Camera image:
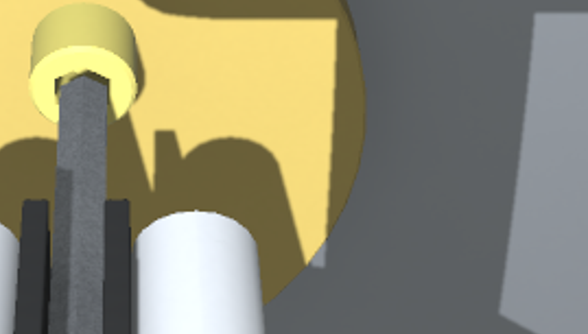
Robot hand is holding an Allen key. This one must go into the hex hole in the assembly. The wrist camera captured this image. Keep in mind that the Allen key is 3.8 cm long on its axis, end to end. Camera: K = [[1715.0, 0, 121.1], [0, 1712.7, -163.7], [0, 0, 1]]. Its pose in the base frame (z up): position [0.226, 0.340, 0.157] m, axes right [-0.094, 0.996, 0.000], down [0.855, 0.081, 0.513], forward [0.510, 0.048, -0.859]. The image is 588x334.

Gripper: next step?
It's lined up and straight, so guide it straight in.
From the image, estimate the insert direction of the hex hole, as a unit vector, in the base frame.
[0.00, 0.00, -1.00]
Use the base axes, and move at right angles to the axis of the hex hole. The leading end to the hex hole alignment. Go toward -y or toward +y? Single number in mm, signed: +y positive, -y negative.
0
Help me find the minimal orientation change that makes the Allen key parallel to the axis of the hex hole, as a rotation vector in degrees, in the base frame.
[0, 0, 0]
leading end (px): (83, 94)
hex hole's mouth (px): (82, 91)
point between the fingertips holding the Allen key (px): (78, 272)
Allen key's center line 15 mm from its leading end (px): (80, 217)
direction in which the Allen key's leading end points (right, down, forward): [0.00, -0.52, 0.86]
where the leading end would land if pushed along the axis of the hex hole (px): (83, 93)
